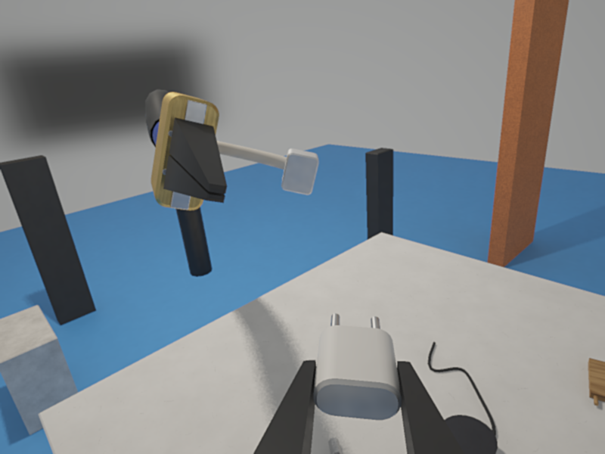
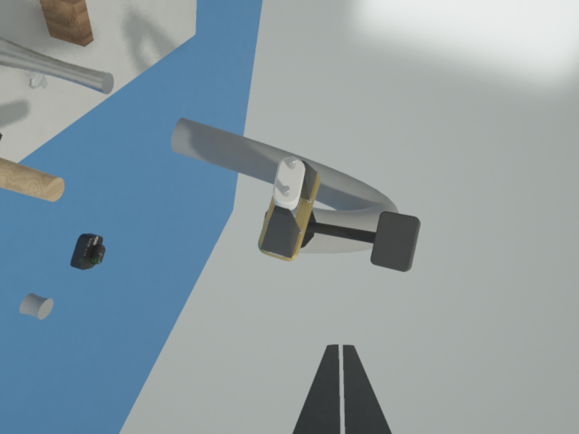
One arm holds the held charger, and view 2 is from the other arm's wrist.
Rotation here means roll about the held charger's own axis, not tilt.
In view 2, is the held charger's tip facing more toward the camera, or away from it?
toward
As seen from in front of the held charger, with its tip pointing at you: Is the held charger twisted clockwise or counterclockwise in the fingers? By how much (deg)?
counterclockwise, 5.4 deg
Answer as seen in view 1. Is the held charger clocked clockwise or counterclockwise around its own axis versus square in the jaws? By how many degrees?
clockwise, 5.4 deg
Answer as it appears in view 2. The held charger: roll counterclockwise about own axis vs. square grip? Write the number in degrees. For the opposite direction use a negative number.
5.4
